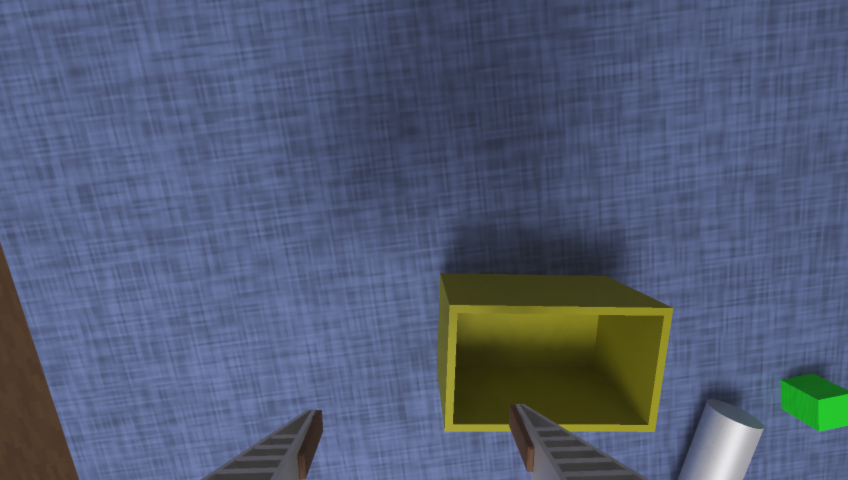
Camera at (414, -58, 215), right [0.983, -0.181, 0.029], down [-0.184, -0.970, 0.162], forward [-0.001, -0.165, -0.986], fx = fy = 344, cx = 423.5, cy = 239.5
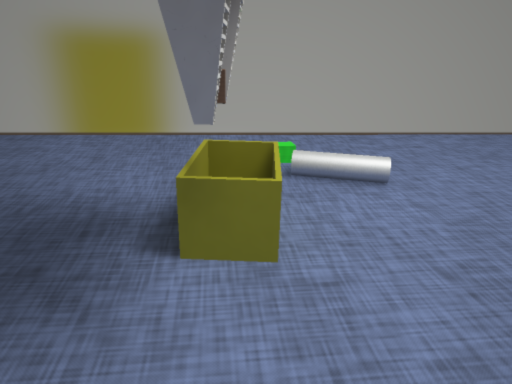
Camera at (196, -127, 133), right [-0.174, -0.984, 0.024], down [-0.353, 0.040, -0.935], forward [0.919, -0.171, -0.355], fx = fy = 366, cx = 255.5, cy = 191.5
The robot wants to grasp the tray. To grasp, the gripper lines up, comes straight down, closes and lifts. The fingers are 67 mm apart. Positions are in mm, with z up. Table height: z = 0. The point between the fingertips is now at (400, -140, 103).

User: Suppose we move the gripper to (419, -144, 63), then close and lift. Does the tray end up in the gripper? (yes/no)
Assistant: no

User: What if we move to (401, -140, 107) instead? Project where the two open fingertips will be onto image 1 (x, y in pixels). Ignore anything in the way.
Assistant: (323, 427) and (516, 421)

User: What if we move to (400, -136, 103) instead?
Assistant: (320, 410) and (507, 405)

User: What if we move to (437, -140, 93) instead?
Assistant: (423, 385) and (595, 381)

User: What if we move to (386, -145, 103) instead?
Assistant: (289, 440) and (474, 435)

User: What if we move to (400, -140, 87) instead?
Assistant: (333, 392) and (498, 388)

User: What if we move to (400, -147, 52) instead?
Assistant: (352, 365) and (483, 362)

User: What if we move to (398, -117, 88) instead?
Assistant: (315, 342) and (486, 339)
